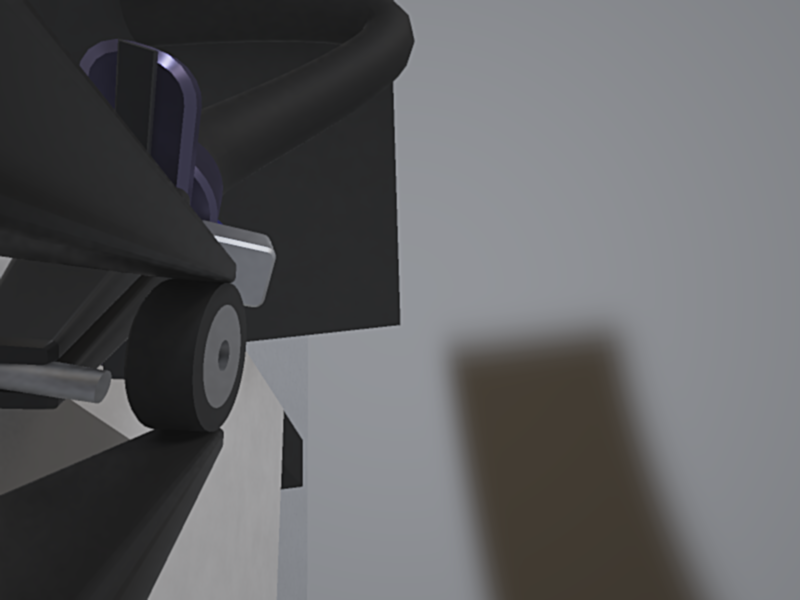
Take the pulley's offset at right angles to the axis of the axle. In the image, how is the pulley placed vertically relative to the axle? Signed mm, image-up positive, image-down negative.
+9.0 mm

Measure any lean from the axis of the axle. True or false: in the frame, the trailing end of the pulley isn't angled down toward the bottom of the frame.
True

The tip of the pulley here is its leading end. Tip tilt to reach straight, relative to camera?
10.3° toward the camera.

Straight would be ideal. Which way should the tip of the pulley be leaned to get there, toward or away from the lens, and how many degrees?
Toward the lens, 10.3°

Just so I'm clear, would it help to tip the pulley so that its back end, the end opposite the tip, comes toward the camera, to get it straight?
No

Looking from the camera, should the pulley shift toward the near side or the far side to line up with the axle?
Near side
